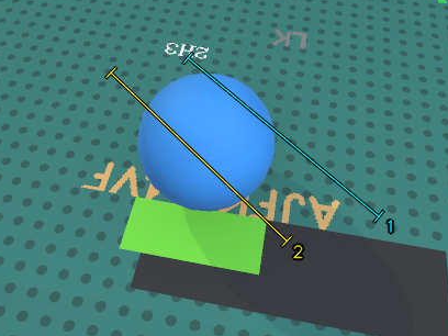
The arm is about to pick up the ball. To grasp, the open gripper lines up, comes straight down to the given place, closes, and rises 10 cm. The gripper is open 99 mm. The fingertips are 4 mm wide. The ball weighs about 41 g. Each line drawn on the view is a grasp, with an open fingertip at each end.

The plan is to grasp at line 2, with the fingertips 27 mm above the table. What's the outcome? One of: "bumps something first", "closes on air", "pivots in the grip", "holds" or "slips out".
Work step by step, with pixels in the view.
Open fingertips: (110, 72) and (286, 241)
Way in: clear.
The fingers overlap it by 23 mm from their tips.
Width at the pads: 48 mm
Once gripped, the pads press on it about 15° from head-on.
Weight: about 41 g
Center of mass: (206, 141), 8 mm horizontally from the middle of where it's gripped
The pads can hold that.
Answer: holds
